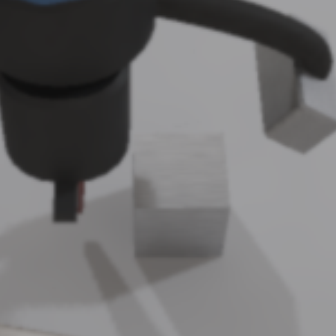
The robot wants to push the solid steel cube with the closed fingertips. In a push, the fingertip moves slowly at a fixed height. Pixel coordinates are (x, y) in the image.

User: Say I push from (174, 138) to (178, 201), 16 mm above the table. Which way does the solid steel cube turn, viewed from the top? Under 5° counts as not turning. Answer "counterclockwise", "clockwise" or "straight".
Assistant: straight
